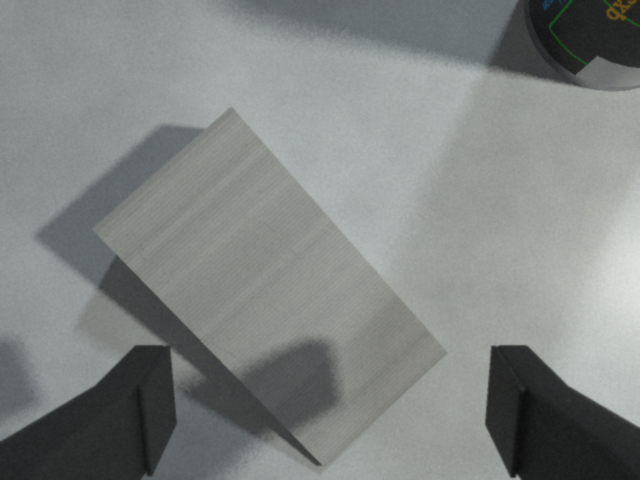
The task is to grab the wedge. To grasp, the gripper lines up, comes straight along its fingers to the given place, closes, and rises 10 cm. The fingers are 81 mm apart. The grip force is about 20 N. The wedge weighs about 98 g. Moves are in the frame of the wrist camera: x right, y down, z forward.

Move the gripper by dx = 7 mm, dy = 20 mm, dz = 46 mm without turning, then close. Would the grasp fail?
Yes.

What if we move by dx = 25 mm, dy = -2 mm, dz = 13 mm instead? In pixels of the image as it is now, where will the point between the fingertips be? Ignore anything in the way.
[416, 364]

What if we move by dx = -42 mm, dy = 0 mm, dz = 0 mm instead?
[168, 385]

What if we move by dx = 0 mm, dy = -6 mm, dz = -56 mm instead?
[336, 448]

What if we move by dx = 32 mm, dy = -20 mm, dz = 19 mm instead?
[438, 298]

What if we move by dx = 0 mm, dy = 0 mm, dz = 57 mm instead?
[327, 343]

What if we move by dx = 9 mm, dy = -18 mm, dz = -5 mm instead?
[367, 319]

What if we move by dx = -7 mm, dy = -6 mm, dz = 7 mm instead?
[303, 356]
